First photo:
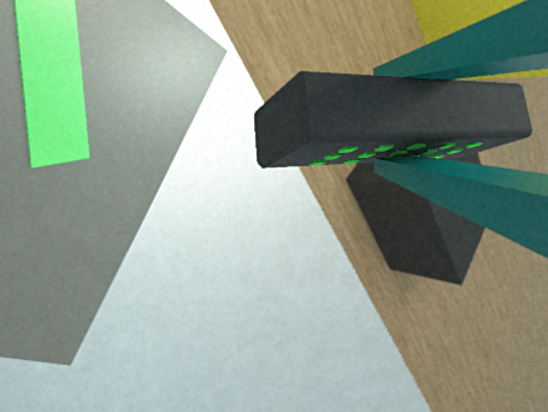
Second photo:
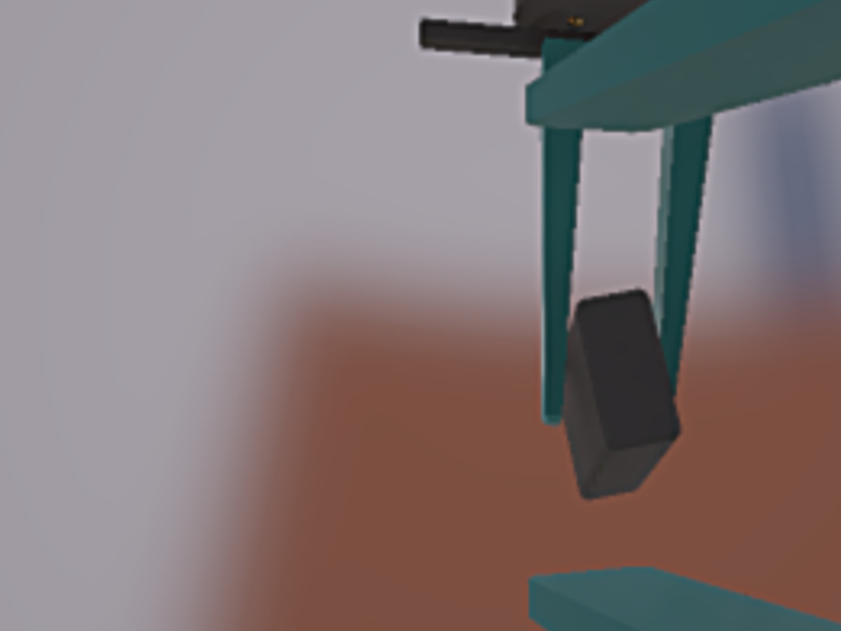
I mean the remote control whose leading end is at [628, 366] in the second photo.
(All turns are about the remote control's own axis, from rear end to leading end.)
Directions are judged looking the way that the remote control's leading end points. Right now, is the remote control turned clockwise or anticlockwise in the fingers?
Clockwise

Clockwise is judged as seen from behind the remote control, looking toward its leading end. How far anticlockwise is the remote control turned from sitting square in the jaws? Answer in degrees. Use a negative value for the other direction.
-16

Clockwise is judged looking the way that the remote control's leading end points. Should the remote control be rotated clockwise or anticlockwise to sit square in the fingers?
Anticlockwise
